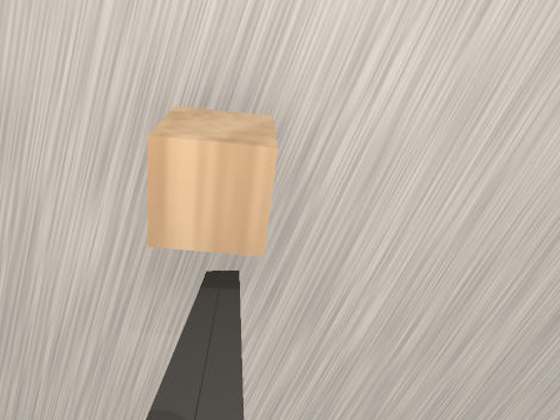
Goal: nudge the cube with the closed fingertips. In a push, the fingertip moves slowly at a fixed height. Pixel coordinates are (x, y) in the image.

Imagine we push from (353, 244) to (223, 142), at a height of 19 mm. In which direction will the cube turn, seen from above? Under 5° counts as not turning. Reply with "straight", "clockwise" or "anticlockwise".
anticlockwise
